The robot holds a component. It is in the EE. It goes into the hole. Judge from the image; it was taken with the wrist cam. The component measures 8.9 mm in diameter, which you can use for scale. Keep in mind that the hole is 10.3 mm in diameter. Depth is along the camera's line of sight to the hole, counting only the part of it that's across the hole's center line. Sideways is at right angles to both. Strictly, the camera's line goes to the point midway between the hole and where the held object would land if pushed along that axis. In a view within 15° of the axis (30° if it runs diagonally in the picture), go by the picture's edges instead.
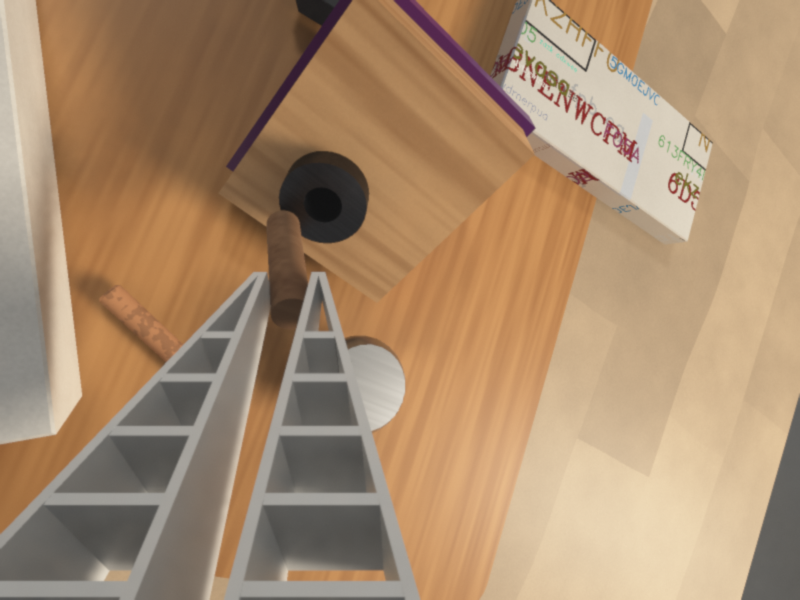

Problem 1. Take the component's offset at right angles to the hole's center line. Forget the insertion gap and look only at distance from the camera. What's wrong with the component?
Too far from the camera.
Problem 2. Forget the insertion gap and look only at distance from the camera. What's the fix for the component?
Move it toward the camera.
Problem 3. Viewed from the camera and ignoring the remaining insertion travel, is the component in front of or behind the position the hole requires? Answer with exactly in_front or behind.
behind
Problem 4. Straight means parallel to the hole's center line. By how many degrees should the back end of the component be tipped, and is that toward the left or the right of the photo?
14°, toward the left.
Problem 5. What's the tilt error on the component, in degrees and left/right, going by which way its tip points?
14° left
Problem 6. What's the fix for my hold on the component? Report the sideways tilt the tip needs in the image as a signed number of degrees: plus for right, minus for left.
14°
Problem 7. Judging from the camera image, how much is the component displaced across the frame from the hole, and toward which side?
8 mm toward the left
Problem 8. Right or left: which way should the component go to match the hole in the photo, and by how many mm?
Right, 8 mm
